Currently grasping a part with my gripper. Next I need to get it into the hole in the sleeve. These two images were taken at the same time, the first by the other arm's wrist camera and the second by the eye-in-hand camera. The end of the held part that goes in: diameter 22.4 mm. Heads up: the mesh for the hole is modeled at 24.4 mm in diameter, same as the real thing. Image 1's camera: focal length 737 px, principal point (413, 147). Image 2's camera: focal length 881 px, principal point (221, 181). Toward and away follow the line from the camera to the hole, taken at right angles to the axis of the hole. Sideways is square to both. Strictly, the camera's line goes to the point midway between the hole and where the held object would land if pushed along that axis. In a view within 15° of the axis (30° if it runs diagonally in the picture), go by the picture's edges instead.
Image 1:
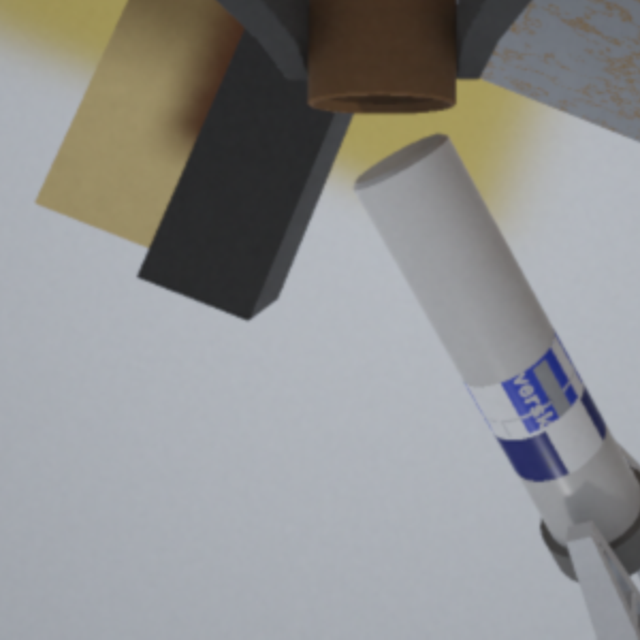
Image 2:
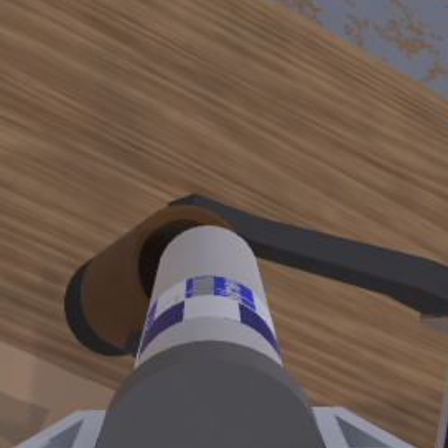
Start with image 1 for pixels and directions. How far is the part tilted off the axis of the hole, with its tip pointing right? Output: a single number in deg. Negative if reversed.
-29
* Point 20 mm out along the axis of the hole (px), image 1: (382, 202)

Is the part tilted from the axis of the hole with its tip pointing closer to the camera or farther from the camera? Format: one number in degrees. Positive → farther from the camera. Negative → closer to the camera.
-13

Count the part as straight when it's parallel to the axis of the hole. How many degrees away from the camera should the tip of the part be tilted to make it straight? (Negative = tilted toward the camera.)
13°

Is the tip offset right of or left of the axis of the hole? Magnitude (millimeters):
Right, 3.2 mm

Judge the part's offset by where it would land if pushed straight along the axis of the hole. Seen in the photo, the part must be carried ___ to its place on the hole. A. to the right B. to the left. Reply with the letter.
B
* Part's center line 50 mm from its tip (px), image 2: (208, 343)
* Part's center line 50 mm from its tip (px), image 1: (511, 359)
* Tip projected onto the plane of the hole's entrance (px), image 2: (190, 281)
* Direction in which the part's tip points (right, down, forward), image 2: [-0.02, -0.13, 0.99]
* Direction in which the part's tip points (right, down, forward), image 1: [-0.48, -0.86, -0.14]
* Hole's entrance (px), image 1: (382, 105)
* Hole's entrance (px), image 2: (189, 267)
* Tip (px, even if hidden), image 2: (208, 274)
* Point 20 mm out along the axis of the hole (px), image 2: (222, 251)
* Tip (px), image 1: (398, 157)

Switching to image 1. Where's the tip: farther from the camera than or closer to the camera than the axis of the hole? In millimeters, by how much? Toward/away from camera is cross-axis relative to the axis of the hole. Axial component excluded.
Closer, 1.3 mm
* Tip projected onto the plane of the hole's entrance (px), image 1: (398, 104)
